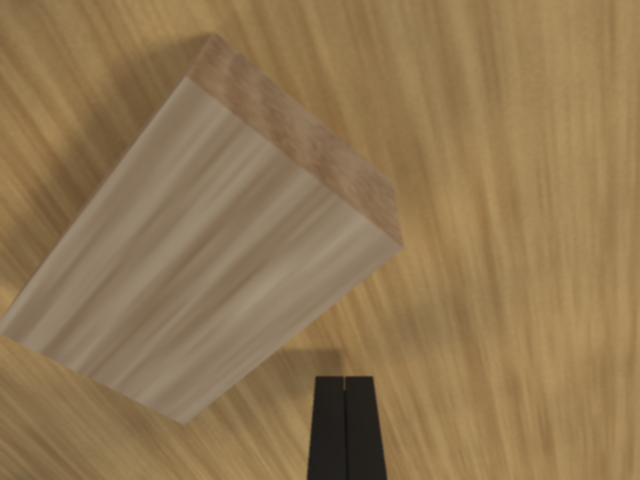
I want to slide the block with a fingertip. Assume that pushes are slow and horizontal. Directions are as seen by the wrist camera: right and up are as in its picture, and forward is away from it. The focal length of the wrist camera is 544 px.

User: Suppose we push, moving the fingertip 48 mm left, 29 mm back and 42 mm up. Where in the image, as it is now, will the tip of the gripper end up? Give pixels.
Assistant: [107, 227]

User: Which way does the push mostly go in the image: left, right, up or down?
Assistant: left

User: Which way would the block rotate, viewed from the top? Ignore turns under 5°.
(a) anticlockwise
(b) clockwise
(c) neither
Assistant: b
